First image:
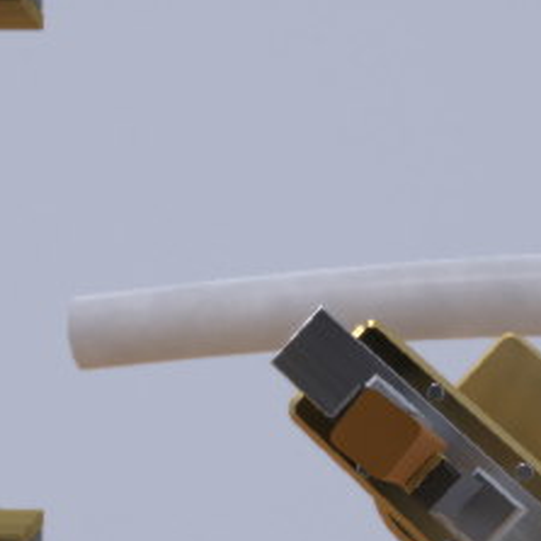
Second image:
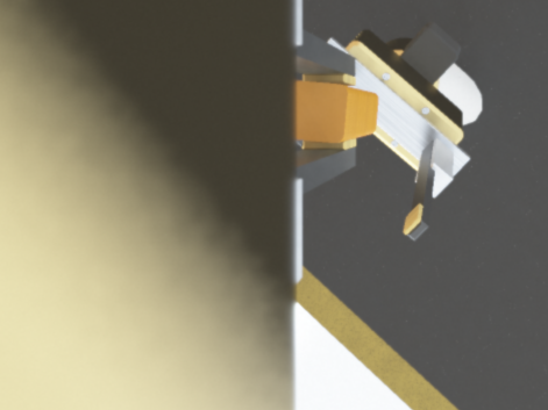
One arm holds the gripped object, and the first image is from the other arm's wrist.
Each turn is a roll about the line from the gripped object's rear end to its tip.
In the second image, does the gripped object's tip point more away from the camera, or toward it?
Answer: away
